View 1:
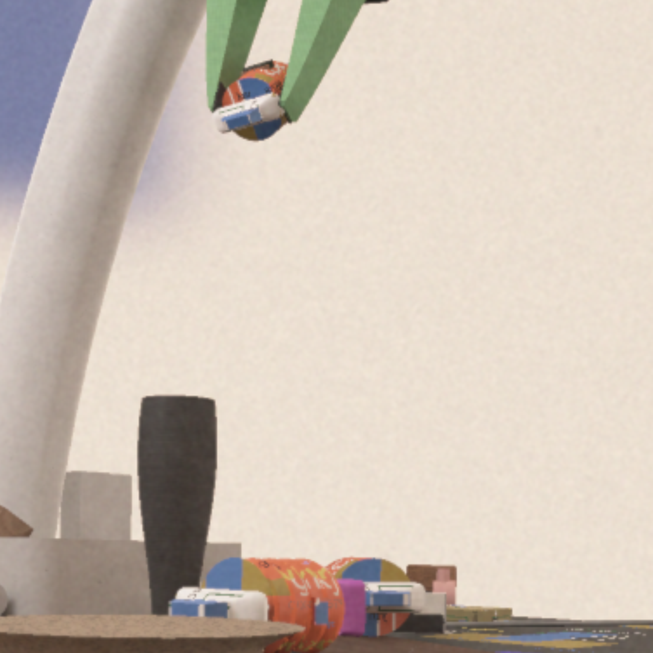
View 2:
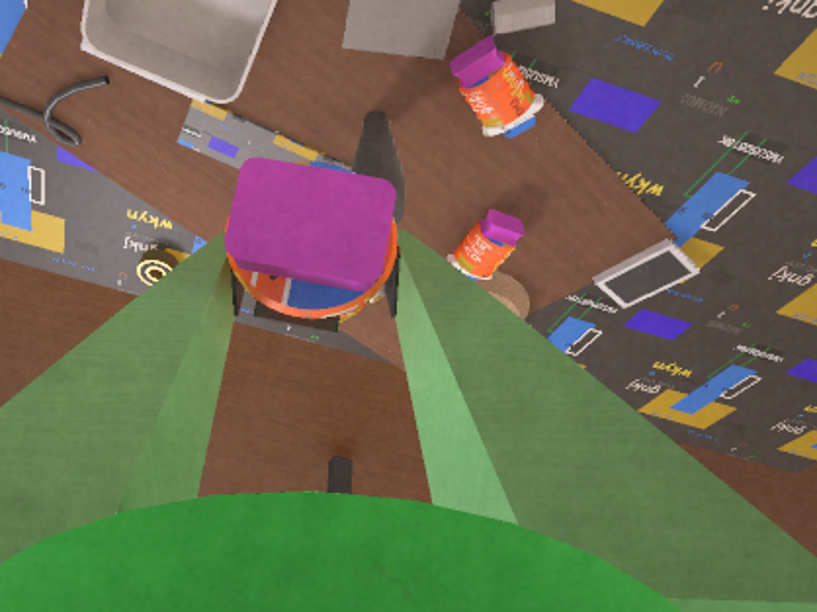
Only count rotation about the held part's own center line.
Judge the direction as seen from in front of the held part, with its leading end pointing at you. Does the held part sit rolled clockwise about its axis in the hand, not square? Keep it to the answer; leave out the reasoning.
no

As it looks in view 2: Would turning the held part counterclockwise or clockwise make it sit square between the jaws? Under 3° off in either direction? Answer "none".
counterclockwise
